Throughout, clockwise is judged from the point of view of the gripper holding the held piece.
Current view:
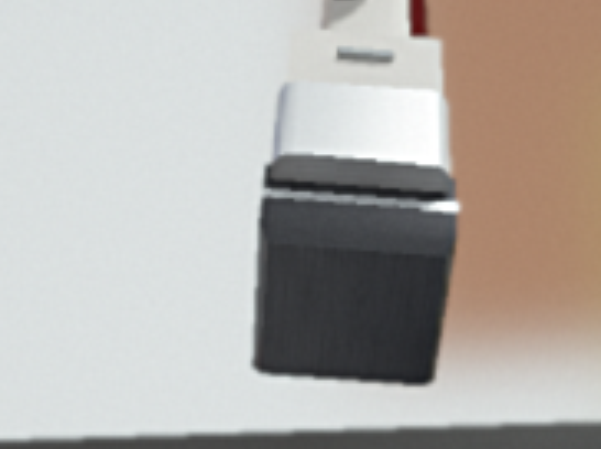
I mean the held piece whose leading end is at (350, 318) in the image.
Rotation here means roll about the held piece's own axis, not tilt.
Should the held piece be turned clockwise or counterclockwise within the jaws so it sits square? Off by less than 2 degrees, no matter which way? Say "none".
Clockwise
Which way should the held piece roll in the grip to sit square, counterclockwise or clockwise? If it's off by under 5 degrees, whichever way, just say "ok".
Clockwise
